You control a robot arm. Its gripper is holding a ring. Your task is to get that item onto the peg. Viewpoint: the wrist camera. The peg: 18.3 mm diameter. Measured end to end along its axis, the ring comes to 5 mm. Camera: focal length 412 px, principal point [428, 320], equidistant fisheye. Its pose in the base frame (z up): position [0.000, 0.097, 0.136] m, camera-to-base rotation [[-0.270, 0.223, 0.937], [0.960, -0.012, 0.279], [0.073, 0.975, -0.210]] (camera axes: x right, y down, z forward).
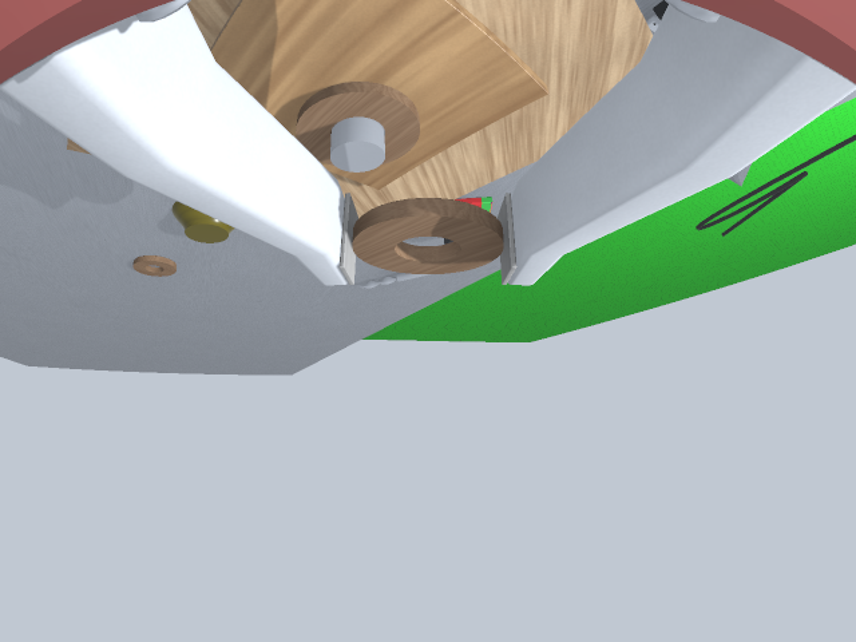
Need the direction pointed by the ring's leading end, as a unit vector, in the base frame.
[-0.02, 0.07, -1.00]
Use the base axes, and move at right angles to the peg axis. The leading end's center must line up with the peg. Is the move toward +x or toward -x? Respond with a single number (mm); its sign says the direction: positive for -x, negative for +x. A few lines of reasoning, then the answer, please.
Move to the right ≈ -20.6 mm, along [-0.21, 0.98, 0.00]
Move away from the viewer ≈ 6.3 mm, along [0.98, 0.21, 0.00]
x: -20.6 × -0.21 + 6.3 × 0.98 = 10.5 mm
So: -10.5
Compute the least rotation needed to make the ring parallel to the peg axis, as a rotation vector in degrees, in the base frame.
[-4, -1, 0]
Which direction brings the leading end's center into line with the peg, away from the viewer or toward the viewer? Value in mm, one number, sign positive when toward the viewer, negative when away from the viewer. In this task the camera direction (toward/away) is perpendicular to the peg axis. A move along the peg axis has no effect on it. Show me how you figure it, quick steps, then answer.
Leading end at [428, 233], peg at [357, 157]
Gap along the axis ≈ 32.5 mm
Pushed straight on, it lands at [420, 143]
Its miss has a component of 11.1 px toward the viewer
Scale that way ≈ 1.76 px/mm
Offset = 11.1 / 1.76 = 6.3 mm
So: -6.3
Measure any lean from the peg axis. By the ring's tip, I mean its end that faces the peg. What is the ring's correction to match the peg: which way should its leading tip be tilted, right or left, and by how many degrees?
Left, 4 degrees
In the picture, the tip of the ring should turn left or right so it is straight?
left
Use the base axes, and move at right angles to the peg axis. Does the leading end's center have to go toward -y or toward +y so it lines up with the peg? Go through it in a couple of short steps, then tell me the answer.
Move to the right ≈ -20.6 mm, along [-0.21, 0.98, 0.00]
Move away from the viewer ≈ 6.3 mm, along [0.98, 0.21, 0.00]
y: -20.6 × 0.98 + 6.3 × 0.21 = -18.9 mm
So: -y
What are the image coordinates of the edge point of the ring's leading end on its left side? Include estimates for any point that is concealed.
[353, 232]
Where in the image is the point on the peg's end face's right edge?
[385, 155]
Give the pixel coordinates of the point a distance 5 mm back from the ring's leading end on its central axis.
[428, 249]
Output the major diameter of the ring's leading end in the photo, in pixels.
149 px
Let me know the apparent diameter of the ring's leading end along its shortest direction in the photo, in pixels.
63 px
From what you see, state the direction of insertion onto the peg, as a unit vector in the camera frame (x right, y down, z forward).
[-0.07, -0.97, 0.21]
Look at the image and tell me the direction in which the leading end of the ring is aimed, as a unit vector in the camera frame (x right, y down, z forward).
[0.00, -0.98, 0.22]
